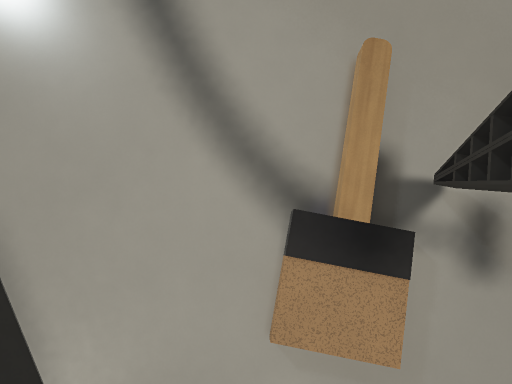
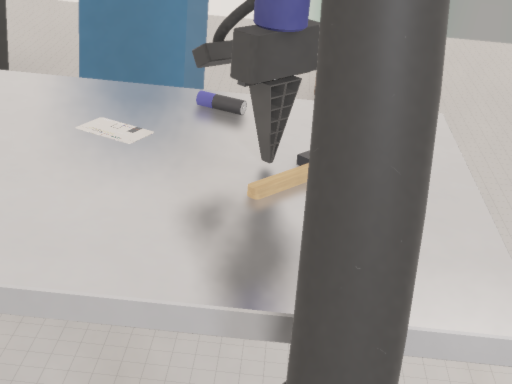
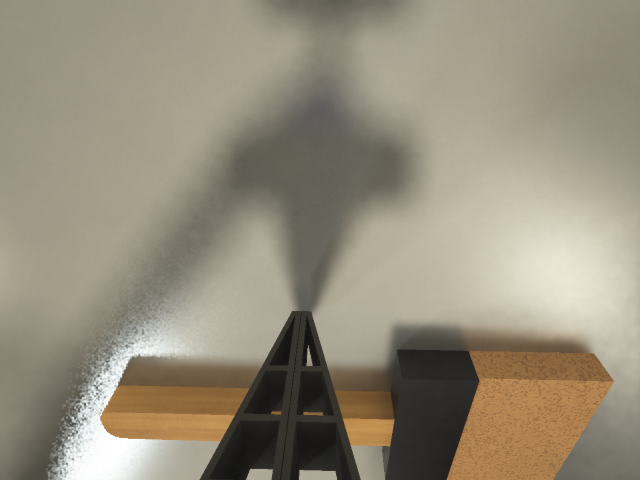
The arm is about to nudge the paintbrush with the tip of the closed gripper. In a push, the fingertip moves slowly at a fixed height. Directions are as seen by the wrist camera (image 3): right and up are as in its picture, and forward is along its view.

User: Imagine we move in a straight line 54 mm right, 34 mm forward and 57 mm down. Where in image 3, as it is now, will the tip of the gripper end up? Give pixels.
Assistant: (434, 442)

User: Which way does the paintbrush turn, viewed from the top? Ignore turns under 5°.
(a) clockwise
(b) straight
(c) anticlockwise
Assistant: b

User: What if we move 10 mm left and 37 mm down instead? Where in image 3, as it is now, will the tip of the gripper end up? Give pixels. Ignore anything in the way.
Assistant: (270, 437)

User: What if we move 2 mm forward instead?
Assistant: (302, 324)

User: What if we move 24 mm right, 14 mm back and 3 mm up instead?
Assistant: (379, 327)
